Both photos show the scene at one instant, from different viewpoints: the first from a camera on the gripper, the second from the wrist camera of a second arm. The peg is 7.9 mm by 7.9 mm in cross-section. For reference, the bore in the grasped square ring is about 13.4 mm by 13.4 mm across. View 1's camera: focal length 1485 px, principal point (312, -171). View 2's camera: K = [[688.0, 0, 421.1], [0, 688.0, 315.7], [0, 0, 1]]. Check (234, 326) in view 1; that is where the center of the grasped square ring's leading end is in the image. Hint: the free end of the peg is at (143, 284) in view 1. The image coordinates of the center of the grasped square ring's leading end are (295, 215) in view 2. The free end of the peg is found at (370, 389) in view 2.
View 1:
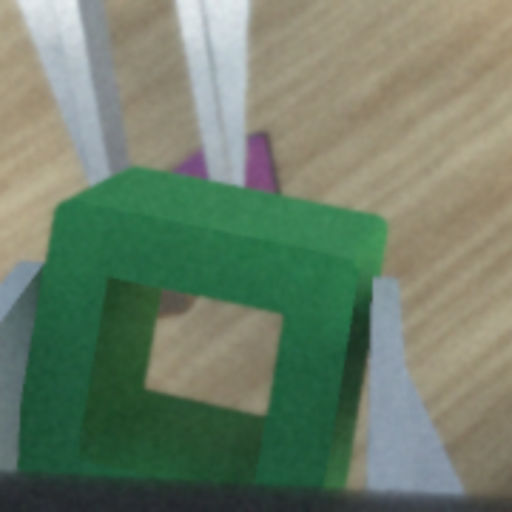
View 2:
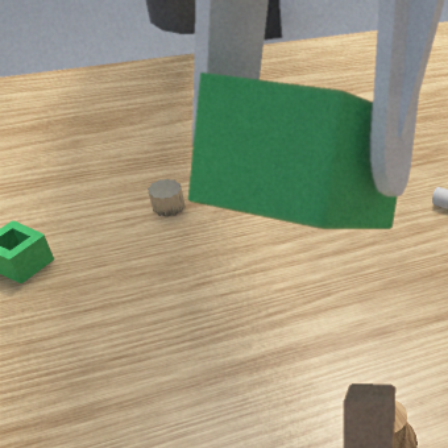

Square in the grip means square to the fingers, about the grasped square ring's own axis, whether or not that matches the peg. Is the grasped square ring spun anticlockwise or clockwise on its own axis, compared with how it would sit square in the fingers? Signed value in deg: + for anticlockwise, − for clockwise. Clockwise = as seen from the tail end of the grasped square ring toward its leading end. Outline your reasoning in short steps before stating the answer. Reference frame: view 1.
Across its leading end, its midline runs from (104, 297) to (368, 355)
Square in the fingers, that would run from (102, 315) to (370, 337)
So it's rolled about 8° clockwise
Final answer: -8
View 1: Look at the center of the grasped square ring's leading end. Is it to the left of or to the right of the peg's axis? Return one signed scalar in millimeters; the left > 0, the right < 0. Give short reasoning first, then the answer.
Leading end at (234, 326), peg at (143, 284)
Gap along the axis ≈ 27.5 mm
Pushed straight on, it lands at (259, 270)
Its miss has a component of 115.8 px to the right
Scale that way ≈ 9.6 px/mm
Offset = 115.8 / 9.6 = 12.1 mm
Final answer: -12.1
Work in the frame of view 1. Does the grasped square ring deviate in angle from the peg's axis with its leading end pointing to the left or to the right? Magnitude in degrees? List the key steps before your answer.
Leading end at (234, 326)
10 mm back along its center line: (205, 357)
If it were straight, that would be at (221, 352)
The difference has a component of 16.3 px to the left
At about 12.67 px/mm, that's 16.3 / 12.67 = 1.3 mm
Its tail end leans asin(1.3 / 10) = 7° that way, so its leading end points to the right
Final answer: 7 degrees right
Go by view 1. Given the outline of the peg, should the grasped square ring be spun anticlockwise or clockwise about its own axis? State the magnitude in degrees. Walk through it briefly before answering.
Across its leading end, its midline runs from (104, 297) to (368, 355)
Matched to the peg, that would run from (104, 350) to (366, 300)
So it's rolled about 22° clockwise
Final answer: 22 degrees anticlockwise
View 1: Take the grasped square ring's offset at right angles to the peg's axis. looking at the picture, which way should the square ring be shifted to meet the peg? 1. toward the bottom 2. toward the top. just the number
1
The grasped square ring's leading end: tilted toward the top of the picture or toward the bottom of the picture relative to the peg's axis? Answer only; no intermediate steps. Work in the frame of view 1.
up
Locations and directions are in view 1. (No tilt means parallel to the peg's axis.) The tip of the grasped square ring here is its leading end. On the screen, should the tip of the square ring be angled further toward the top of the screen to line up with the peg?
No
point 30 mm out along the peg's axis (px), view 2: (373, 202)
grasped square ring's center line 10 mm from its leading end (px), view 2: (304, 150)
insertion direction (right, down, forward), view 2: [-0.03, 0.98, 0.21]
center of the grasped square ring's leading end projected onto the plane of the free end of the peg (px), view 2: (297, 385)
